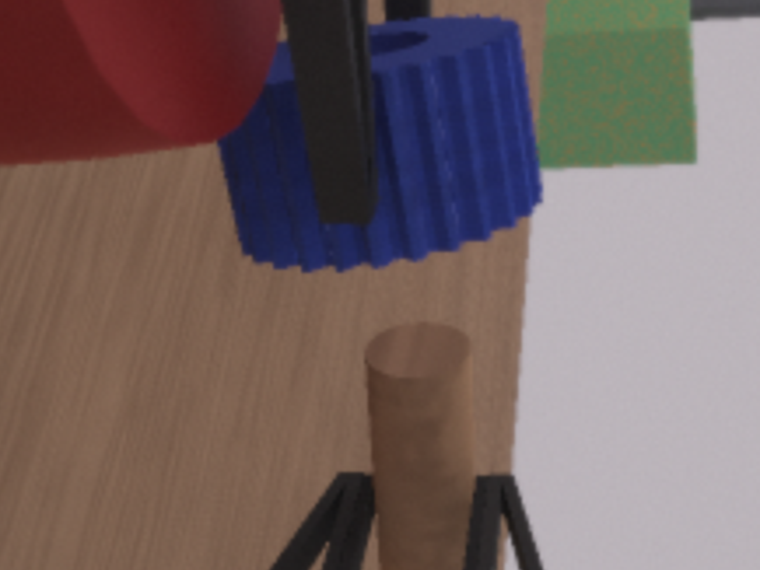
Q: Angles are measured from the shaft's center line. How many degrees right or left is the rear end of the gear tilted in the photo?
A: 7° left.

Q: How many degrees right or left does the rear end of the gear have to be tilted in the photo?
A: 7° right.

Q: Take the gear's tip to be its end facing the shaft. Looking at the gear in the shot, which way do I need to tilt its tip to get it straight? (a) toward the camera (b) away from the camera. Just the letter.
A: b

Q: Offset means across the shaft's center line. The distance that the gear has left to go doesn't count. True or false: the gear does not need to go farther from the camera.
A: False

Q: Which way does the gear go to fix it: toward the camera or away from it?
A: Away from the camera, 9.1 mm.

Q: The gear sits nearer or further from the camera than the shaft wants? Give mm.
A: Nearer, 9.1 mm.

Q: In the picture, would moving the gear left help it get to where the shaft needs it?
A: No
